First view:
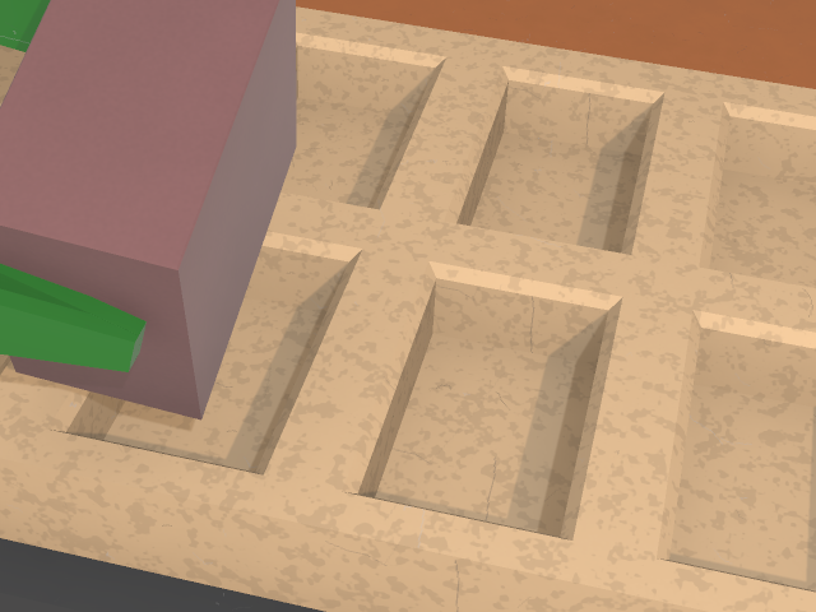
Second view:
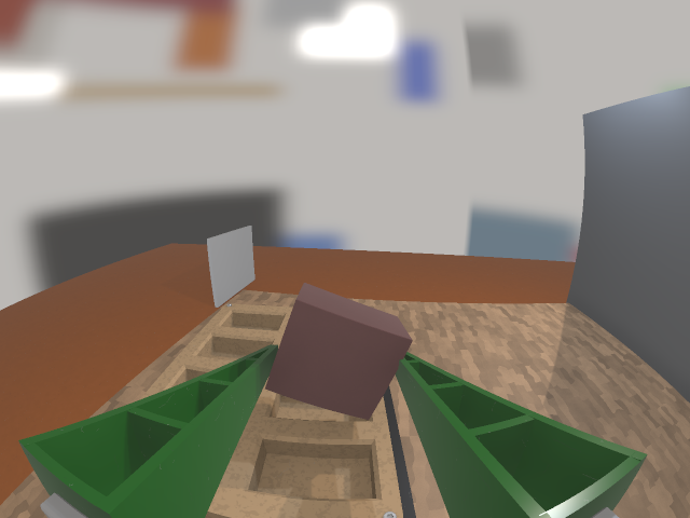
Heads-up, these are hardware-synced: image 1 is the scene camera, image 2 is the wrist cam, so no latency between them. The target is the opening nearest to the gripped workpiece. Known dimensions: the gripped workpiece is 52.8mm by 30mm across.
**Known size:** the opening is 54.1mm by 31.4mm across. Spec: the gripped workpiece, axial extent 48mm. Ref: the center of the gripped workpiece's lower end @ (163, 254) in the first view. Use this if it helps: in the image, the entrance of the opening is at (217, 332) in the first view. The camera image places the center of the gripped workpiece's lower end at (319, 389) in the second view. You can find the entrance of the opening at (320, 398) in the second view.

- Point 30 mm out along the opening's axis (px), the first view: (208, 188)
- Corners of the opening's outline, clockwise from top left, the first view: (185, 222), (349, 253), (255, 463), (64, 423)
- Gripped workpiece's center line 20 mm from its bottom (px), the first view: (151, 189)
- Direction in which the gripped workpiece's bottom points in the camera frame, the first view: [-0.06, 0.46, 0.88]
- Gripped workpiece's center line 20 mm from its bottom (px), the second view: (332, 359)
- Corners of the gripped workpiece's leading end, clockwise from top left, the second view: (276, 358), (362, 386), (368, 420), (264, 389)
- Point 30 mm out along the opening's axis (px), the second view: (318, 358)
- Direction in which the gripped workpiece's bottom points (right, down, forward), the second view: [-0.37, 0.92, 0.12]
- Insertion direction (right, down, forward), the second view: [-0.02, 0.97, 0.25]
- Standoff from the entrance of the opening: 15.3 mm
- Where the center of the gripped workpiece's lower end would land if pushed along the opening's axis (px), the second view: (320, 408)
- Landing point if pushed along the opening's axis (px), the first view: (169, 324)
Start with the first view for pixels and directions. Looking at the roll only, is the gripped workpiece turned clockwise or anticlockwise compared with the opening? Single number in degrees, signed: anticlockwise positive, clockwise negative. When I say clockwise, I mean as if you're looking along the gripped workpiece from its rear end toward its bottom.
0.9
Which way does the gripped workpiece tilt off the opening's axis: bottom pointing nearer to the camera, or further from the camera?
Further
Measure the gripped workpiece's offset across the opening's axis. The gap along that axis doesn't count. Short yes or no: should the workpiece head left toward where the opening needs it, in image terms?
No
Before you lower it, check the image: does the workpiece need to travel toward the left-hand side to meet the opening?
No
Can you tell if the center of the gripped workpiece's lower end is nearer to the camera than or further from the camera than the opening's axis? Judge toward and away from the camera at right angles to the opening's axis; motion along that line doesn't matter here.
Further
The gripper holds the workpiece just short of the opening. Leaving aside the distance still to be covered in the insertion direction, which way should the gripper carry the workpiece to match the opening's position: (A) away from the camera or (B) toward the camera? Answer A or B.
B
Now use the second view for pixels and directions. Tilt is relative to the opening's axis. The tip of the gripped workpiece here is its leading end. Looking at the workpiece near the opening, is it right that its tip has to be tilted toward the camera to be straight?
No
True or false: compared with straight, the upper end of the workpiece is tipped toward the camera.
False
